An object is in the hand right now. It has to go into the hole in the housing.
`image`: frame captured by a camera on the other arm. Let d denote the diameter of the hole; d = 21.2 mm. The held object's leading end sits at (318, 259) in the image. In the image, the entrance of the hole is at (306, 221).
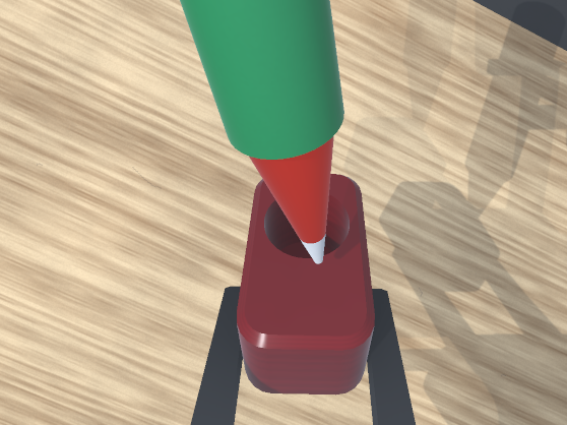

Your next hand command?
Tilt the object's back end 10 degrees right, pivoting on its leading end. Move the object 0.0029 m left and 0.0148 m away from the camera. Then push it straight in.
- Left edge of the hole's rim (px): (264, 219)
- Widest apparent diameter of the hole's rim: 85 px
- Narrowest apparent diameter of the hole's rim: 68 px
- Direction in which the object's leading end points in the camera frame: [0.15, 0.78, 0.60]
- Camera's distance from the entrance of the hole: 11.1 cm
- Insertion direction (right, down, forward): [-0.01, 0.79, 0.62]
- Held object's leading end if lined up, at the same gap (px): (307, 205)
